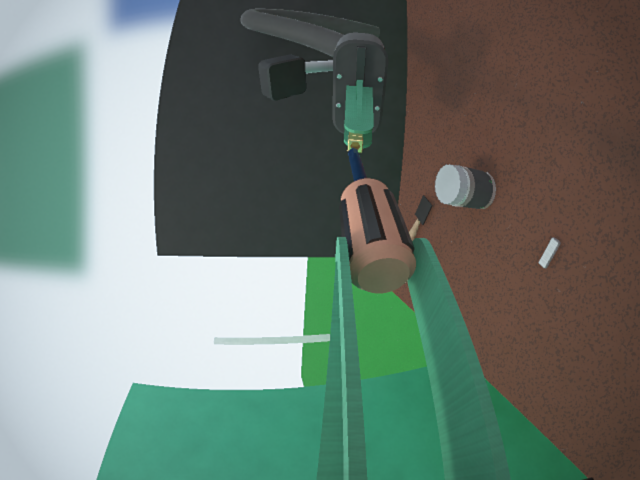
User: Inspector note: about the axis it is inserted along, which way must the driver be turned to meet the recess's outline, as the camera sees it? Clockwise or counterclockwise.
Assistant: counterclockwise

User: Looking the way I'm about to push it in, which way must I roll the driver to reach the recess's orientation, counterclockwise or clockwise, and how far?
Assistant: Counterclockwise, 20°.

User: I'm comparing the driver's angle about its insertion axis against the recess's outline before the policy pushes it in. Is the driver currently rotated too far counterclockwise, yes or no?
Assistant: No.

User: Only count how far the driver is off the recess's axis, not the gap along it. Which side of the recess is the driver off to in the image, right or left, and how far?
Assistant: Left, 1.4 mm

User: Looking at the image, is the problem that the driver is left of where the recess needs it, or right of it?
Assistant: It's left of it.

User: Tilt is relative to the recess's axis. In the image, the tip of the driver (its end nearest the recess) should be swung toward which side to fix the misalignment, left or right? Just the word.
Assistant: right

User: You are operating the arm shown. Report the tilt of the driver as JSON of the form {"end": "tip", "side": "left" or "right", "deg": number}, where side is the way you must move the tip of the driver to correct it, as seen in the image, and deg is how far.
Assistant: {"end": "tip", "side": "right", "deg": 7}
